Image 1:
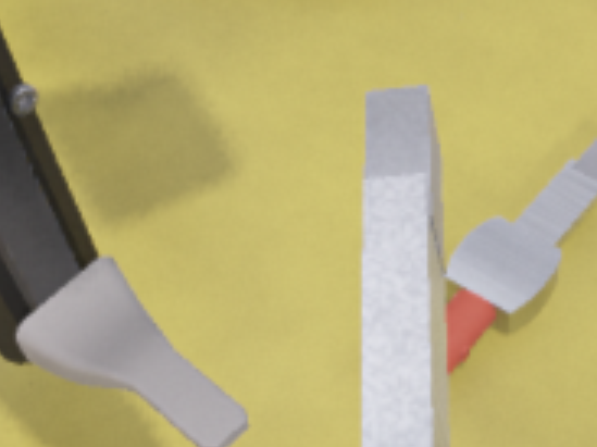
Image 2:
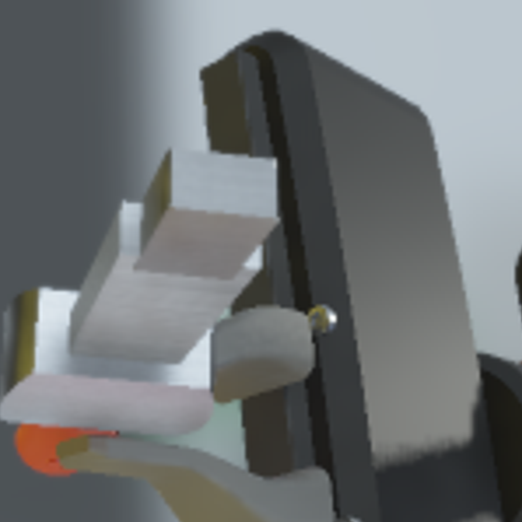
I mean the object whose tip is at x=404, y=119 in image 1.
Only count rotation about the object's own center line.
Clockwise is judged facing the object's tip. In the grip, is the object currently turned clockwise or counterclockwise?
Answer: Clockwise

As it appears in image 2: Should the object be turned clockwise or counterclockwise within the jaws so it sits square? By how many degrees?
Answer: 7° counterclockwise
